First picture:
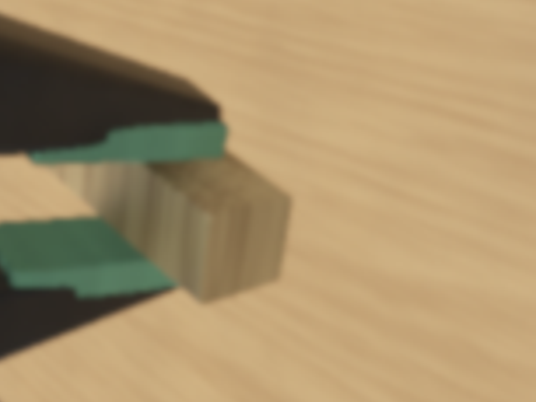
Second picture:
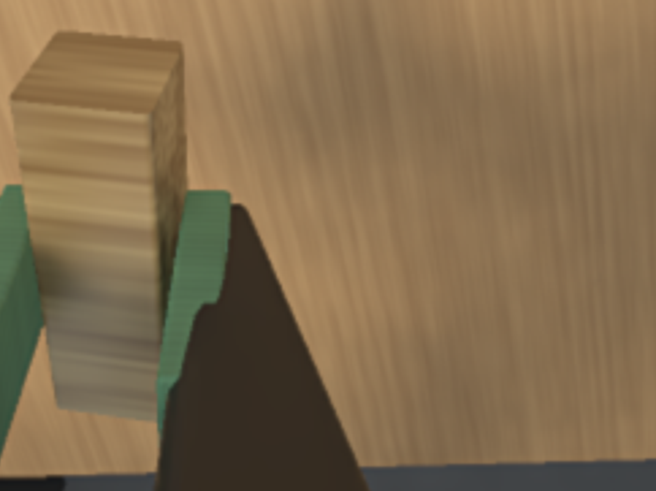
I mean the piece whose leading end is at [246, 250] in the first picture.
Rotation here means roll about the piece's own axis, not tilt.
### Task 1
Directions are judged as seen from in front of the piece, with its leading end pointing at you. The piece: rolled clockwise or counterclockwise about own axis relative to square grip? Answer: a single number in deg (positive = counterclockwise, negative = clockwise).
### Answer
8

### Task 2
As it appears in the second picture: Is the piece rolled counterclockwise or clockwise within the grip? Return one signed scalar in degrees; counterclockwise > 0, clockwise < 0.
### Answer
-8

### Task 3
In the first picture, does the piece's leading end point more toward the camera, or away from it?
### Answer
Toward

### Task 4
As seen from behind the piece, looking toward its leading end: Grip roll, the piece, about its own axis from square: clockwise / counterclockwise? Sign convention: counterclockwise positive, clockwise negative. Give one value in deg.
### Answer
-8
